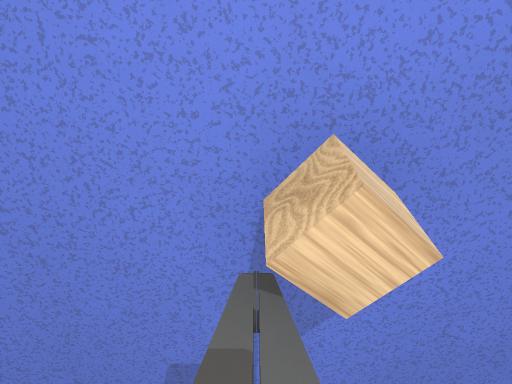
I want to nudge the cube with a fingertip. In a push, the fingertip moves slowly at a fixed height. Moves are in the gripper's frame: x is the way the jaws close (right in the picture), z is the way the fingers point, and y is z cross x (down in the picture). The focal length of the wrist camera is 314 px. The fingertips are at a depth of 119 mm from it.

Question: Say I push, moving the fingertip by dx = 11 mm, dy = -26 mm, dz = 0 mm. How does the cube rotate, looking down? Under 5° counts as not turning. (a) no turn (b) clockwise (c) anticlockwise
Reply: b

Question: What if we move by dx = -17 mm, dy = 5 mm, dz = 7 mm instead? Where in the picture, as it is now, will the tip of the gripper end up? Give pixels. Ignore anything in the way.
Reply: [214, 277]

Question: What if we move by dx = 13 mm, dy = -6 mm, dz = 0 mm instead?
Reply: [291, 270]

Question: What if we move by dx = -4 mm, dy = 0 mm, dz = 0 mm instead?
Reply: [245, 282]

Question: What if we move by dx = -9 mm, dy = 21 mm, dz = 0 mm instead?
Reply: [234, 319]
